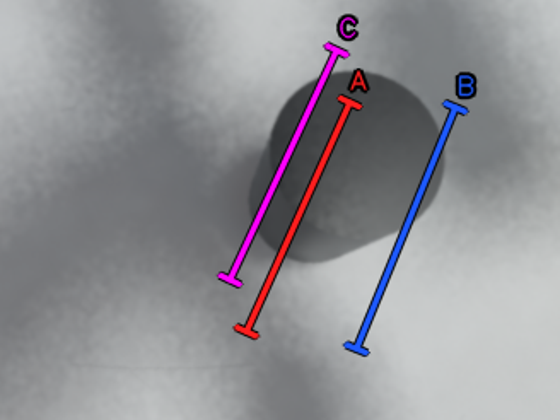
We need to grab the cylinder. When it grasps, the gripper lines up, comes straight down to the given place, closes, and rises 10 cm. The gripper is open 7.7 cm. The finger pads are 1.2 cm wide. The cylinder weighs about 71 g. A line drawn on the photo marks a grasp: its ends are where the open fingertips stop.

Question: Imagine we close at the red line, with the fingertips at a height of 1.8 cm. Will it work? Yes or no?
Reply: Yes
